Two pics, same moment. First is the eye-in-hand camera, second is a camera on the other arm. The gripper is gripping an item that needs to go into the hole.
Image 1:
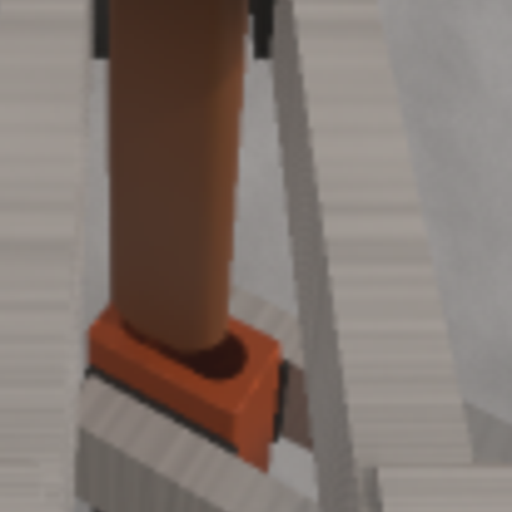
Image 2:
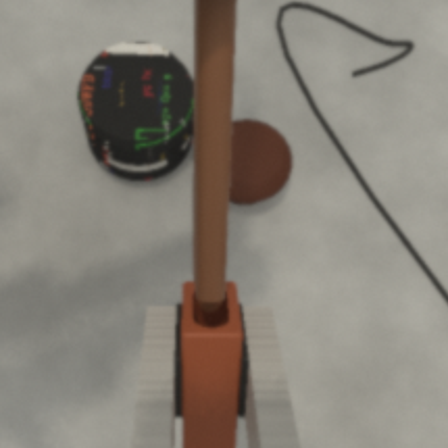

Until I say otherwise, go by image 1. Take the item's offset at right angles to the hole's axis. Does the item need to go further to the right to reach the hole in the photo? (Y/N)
Y
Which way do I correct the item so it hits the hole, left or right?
right
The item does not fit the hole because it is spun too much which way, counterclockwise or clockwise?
counterclockwise
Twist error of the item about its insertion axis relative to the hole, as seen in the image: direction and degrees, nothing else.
counterclockwise 3°
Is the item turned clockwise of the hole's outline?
No.
